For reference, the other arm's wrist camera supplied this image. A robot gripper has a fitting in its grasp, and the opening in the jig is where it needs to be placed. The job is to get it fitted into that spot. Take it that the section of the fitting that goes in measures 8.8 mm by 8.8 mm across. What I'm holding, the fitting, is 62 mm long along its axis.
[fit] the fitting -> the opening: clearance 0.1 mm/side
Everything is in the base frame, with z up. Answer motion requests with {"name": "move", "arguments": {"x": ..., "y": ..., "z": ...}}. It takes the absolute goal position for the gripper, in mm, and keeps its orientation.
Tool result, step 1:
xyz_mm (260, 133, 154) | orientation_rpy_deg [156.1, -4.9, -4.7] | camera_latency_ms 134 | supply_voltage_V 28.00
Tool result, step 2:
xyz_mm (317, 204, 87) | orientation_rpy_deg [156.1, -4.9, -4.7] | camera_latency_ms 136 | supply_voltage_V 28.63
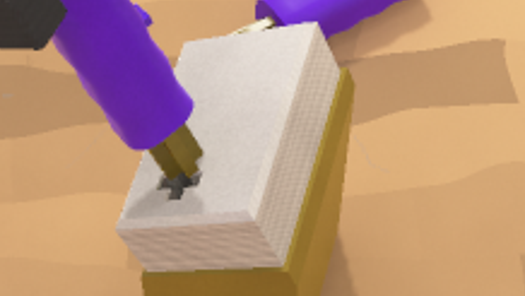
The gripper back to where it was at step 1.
{"name": "move", "arguments": {"x": 260, "y": 133, "z": 154}}
